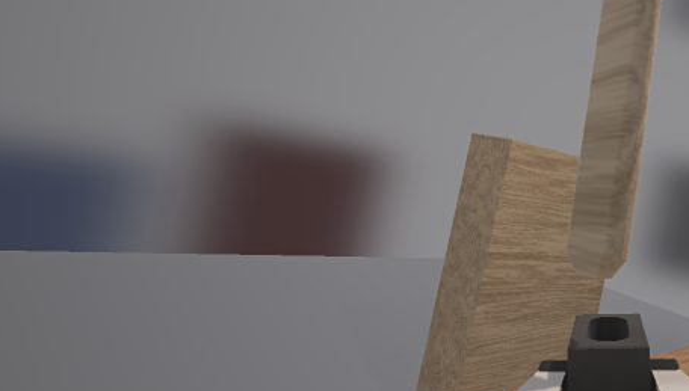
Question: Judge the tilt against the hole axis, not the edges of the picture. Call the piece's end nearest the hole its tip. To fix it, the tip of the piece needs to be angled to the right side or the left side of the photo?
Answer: It needs to be angled to the right side.
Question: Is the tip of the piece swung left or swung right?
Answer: It's swung left.
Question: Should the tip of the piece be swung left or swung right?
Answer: It should be swung right.
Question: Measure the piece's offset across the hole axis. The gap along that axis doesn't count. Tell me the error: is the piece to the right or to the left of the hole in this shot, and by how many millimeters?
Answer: To the left, 3.0 millimeters
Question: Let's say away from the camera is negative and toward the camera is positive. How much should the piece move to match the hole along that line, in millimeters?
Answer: -2.6 mm
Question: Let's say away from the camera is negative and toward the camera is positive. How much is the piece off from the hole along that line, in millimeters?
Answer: +2.6 mm
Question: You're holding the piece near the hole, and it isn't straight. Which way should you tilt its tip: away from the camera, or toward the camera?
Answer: away
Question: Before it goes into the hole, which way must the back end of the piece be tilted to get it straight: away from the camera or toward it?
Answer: The back end must be tilted 4° toward the camera.
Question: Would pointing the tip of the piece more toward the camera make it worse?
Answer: Yes
